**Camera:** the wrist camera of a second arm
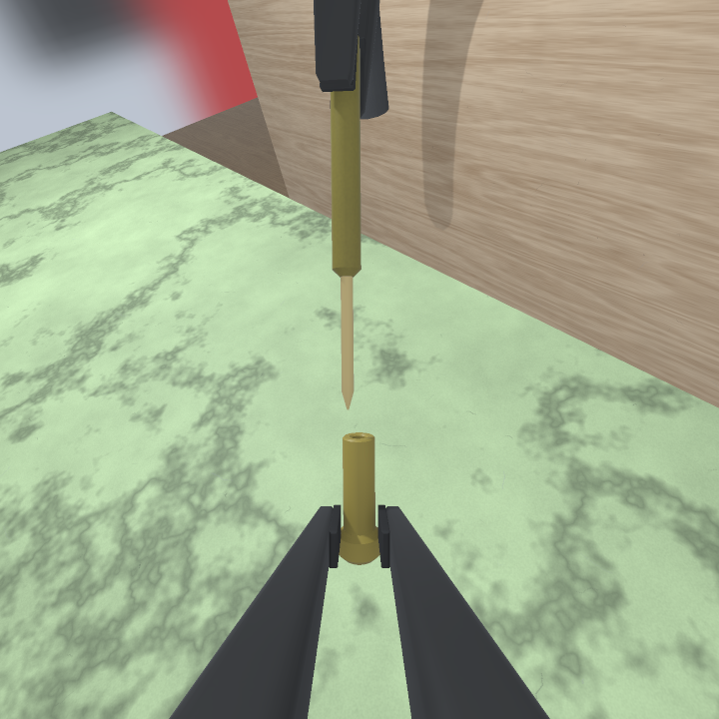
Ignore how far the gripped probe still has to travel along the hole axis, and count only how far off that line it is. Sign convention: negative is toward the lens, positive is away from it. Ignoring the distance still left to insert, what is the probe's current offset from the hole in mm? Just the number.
-1.6
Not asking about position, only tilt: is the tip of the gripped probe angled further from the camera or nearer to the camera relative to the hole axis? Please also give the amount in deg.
Nearer, 1°
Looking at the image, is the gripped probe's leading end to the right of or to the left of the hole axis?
Left
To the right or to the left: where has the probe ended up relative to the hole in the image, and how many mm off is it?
To the left, 2.7 mm
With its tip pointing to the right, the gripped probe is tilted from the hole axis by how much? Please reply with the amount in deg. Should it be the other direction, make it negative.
0
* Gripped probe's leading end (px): x=347, y=409
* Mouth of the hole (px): x=358, y=436
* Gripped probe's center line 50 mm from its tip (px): x=346, y=206
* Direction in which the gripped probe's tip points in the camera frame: [0.01, 1.00, 0.05]
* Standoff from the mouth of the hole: 7.1 mm
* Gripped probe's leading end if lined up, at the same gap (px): x=358, y=408
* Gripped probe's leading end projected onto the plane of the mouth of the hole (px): x=348, y=438
